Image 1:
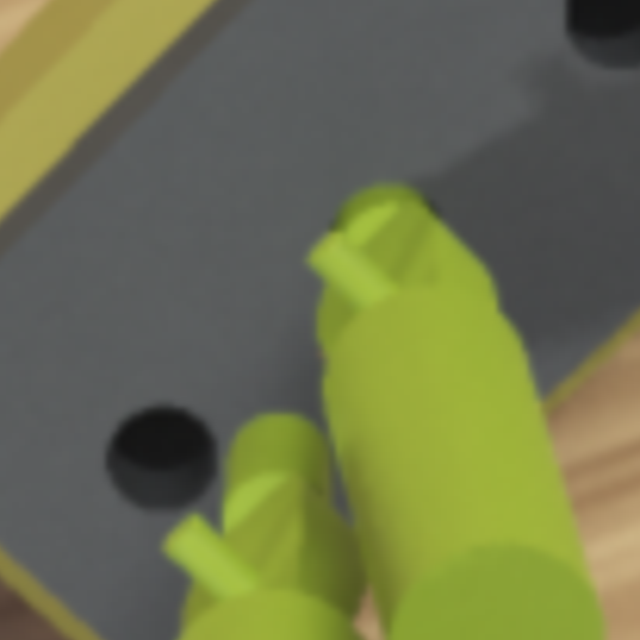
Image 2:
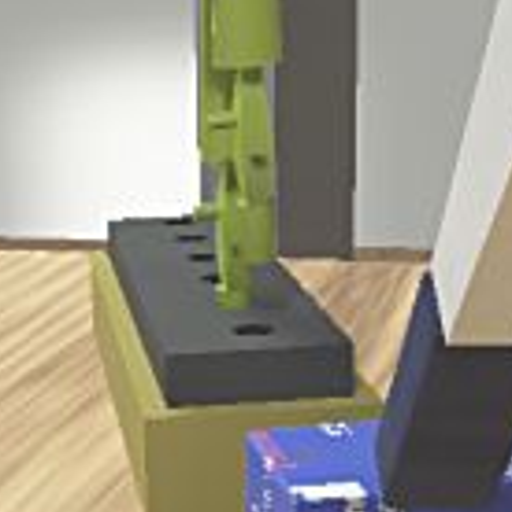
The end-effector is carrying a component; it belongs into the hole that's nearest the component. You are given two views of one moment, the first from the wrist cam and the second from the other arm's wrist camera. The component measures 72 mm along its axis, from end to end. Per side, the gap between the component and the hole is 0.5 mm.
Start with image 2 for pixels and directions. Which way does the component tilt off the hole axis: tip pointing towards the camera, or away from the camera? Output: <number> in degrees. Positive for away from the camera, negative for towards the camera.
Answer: +3

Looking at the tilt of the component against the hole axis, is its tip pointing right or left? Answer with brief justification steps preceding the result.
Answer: Tip at [258, 259]
30 mm back along its center line: [249, 92]
If it were straight, that would be at [257, 91]
The difference has a component of 7.6 px left
At about 5.84 px/mm, that's 7.6 / 5.84 = 1.3 mm
Its rear end leans asin(1.3 / 30) = 2° that way, so its tip points right
Final answer: right

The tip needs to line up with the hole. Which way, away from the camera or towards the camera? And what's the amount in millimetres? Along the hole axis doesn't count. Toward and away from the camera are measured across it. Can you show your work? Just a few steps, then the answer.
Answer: Image 2: tip at [258, 259], hole at [253, 330]
Image 1: tip at [279, 461], hole at [162, 459]
Let g be the gap along the axis, d the offset away from image 2's camera, and s the offset to the right in image 2
s ≈ 0.9 mm
In image 2 it looks 12.8 mm out along the axis: 0.96 g + 0.27 d = 12.8
In image 1 it looks 7.4 mm across the axis (right is positive): 0.85 d + 0.52 s = 7.4
Solving: g = 11.0 mm, d = 8.2 mm
Final answer: 8.2 mm towards
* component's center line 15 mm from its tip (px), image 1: [277, 550]
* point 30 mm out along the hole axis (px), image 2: [252, 161]
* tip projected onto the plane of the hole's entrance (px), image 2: [258, 318]
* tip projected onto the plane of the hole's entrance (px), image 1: [270, 401]
